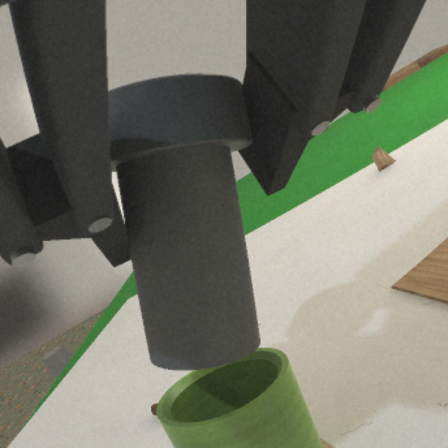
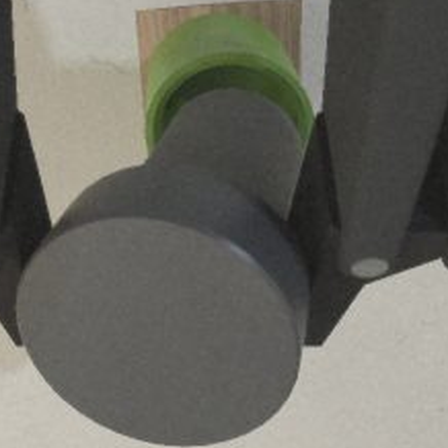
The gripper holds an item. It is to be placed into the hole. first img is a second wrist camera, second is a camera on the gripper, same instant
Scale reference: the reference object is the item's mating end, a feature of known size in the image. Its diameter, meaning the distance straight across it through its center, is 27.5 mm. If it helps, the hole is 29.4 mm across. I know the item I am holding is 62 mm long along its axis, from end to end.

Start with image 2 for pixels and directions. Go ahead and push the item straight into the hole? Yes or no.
No. Tilt the item's tail end 14° right and 4° farther from the camera, pivoting on its leading end. Then slide it straight in.

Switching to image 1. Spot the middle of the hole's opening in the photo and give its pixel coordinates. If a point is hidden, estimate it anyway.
[221, 384]

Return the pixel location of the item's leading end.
[205, 349]

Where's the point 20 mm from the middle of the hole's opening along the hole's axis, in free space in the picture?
[189, 315]

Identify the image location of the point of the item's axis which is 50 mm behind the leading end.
[170, 146]

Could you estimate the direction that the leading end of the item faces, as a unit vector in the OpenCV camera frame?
[0.17, 0.99, 0.04]

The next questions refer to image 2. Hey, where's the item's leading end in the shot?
[234, 153]

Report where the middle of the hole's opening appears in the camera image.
[230, 132]

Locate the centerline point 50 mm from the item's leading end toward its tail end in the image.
[173, 293]

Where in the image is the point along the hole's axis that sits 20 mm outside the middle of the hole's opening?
[238, 175]

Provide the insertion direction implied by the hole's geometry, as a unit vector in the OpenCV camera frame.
[0.00, -0.64, 0.77]

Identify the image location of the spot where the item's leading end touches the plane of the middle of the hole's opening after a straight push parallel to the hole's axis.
[229, 132]

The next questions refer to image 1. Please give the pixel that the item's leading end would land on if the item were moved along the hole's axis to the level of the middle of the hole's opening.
[221, 383]

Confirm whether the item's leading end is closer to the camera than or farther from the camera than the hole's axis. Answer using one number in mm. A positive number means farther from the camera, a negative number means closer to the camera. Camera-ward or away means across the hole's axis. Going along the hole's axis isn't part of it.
0
